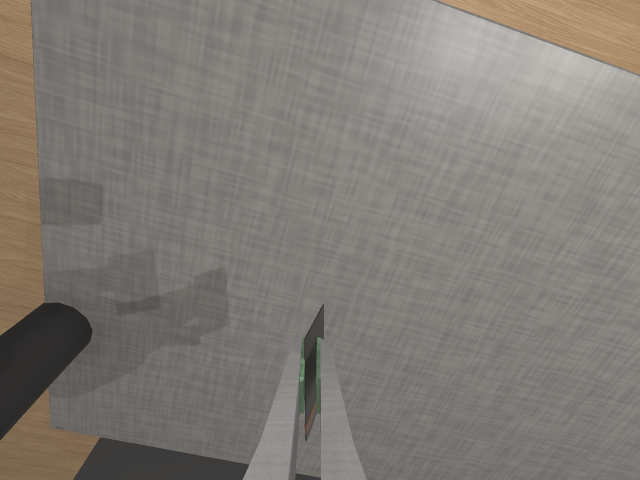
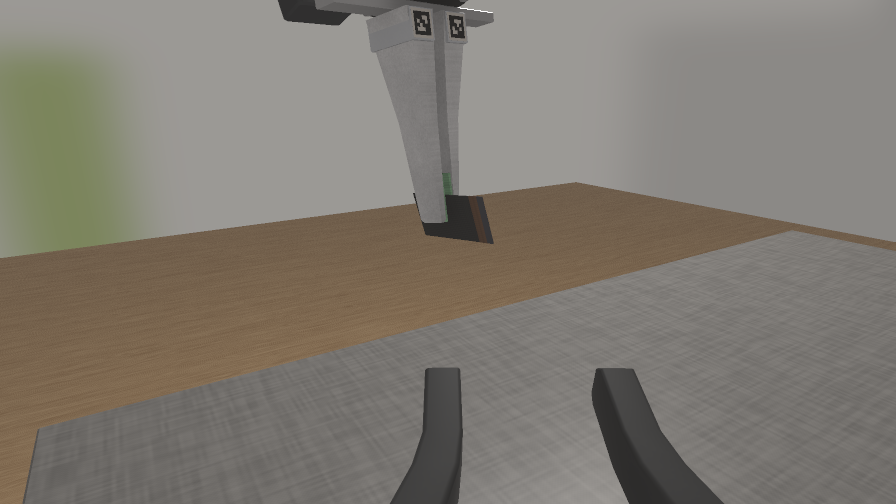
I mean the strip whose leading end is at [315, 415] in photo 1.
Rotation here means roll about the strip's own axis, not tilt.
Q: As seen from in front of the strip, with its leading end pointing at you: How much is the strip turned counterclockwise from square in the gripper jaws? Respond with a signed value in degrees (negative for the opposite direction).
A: 16
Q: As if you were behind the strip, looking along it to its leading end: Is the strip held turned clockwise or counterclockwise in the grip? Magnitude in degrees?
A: Clockwise, 16°
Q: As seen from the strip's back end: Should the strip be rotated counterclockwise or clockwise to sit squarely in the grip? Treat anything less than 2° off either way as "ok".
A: Counterclockwise
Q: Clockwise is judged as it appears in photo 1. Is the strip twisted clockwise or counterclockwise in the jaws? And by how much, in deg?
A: Clockwise, 16°
